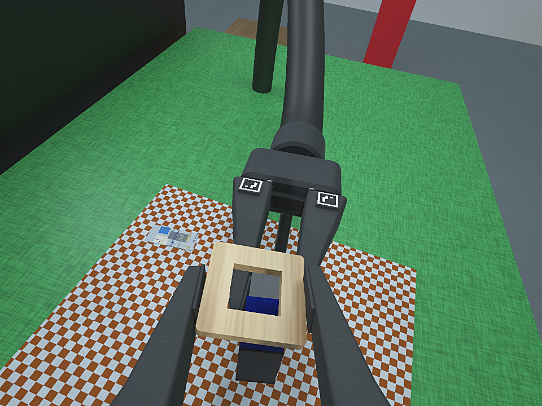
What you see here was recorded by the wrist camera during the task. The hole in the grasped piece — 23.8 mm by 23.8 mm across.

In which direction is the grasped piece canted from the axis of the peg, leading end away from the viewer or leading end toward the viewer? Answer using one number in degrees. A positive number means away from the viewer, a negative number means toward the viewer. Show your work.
If it were straight, the grasped piece would be seen about 30° from end-on
It's seen about 32° from end-on
Its tail end leans 32 - 30 = 2° away from the viewer, so its leading end points toward the viewer
Answer: -2
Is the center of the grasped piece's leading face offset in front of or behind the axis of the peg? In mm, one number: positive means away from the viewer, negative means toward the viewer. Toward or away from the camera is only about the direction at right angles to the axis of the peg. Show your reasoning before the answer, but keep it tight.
Leading end at [254, 293], peg at [265, 317]
Gap along the axis ≈ 20.1 mm
Pushed straight on, it lands at [251, 314]
Its miss has a component of 0.4 px away from the viewer
Scale that way ≈ 1.83 px/mm
Offset = 0.4 / 1.83 = 0.2 mm
Answer: 0.2
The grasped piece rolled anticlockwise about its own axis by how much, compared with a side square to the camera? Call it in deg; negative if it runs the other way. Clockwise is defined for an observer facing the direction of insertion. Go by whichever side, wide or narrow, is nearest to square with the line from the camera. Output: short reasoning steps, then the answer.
Across its leading end, its midline runs from [204, 286] to [302, 301]
Square to the camera, that would run from [207, 277] to [301, 310]
So it's rolled about 12° anticlockwise
Answer: 12
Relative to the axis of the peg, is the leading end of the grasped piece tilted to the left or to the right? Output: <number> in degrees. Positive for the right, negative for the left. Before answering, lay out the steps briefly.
Leading end at [254, 293]
10 mm back along its center line: [258, 282]
If it were straight, that would be at [256, 282]
The difference has a component of 2.3 px to the right
At about 2.22 px/mm, that's 2.3 / 2.22 = 1.0 mm
Its tail end leans asin(1.0 / 10) = 6° that way, so its leading end points to the left
Answer: -6
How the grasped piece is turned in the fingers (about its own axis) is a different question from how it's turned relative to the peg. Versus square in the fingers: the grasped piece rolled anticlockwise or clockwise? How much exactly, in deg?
Clockwise, 4 degrees
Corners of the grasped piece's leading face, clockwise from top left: [213, 246], [301, 261], [303, 350], [193, 335]
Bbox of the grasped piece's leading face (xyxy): [193, 246, 303, 350]
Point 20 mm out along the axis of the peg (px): [269, 297]
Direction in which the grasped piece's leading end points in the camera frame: [-0.21, 0.70, 0.68]
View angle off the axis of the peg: 27 degrees
